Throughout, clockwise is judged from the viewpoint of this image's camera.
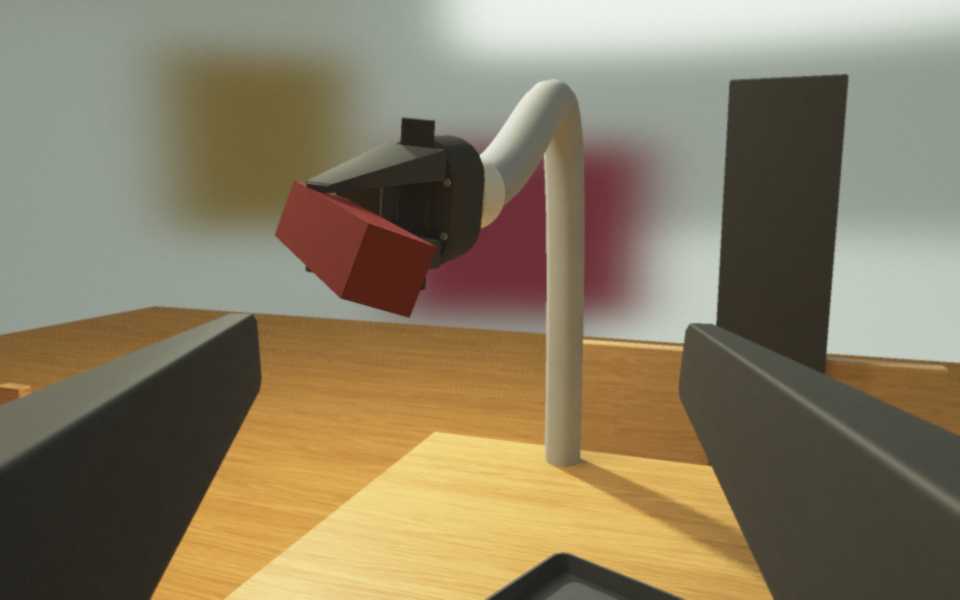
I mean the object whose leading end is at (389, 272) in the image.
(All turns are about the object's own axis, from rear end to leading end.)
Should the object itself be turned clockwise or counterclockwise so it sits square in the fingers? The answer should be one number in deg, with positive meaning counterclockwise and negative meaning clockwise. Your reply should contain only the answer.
19.3
